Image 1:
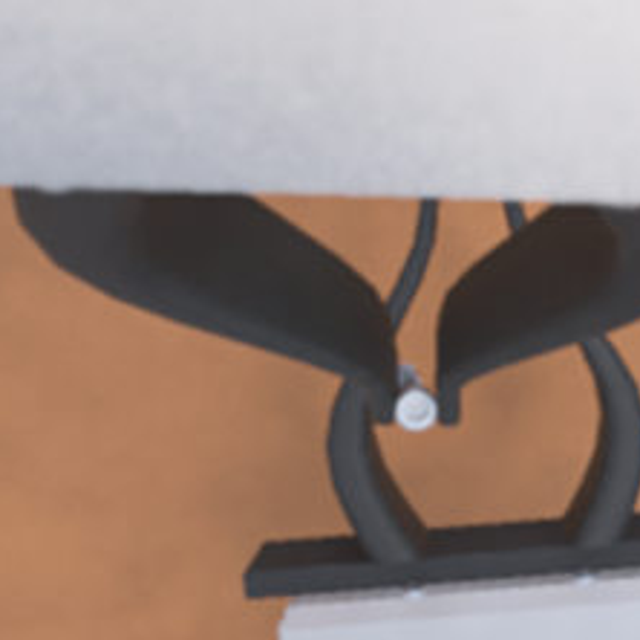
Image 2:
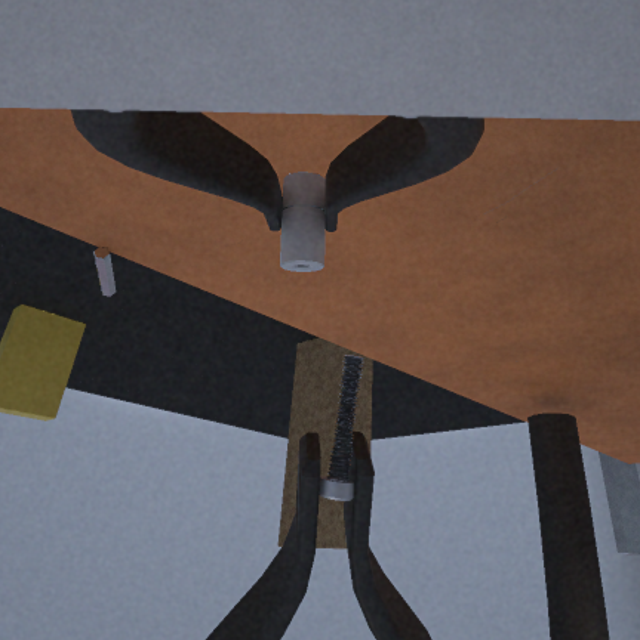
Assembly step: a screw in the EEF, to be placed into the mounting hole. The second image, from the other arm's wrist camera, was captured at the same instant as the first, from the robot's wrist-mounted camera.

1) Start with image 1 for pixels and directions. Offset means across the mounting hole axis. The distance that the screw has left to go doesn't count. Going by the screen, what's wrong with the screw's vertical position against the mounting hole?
It's low
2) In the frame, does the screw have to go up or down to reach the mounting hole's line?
It has to go up in the frame.
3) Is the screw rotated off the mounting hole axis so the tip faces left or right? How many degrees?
Left, 7.8 degrees
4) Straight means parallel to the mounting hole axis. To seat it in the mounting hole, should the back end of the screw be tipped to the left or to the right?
left
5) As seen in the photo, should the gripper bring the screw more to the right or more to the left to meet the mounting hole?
It should bring it more to the right.
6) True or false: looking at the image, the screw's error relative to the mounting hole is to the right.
False
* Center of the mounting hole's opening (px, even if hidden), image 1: [461, 107]
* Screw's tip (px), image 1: [404, 374]
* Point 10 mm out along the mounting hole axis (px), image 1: [461, 104]
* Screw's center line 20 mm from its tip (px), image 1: [414, 403]
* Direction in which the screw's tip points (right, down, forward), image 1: [-0.18, -0.21, 0.96]
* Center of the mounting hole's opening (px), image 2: [302, 267]
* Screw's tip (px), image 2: [354, 356]
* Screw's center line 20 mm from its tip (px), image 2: [338, 471]
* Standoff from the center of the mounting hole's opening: 27.3 mm
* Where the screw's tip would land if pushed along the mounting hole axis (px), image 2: [353, 219]
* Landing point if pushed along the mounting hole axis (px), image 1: [414, 344]
